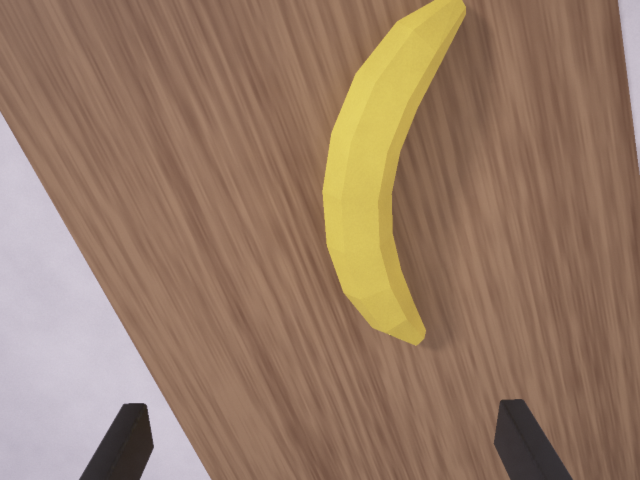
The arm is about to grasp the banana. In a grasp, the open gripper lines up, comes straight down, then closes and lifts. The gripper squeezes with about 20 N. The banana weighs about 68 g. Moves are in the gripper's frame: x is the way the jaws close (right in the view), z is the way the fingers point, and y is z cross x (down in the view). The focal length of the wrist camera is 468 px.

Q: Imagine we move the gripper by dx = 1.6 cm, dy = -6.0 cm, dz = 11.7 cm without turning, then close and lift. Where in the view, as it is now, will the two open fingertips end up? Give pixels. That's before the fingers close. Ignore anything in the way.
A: [265, 107] and [451, 105]

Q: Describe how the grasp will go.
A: It's held firmly, and lifts cleanly.

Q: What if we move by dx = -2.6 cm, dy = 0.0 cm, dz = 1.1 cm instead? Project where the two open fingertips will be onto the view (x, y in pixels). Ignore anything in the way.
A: [62, 394] and [376, 391]

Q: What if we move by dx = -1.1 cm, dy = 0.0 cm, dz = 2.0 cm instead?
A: [135, 372] and [428, 369]

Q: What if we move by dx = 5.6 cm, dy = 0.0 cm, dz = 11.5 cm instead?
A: [360, 243] and [530, 241]

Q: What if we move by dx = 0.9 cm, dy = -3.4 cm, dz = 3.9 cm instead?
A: [215, 225] and [493, 222]

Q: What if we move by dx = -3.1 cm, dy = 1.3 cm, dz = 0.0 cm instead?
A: [24, 472] and [355, 469]
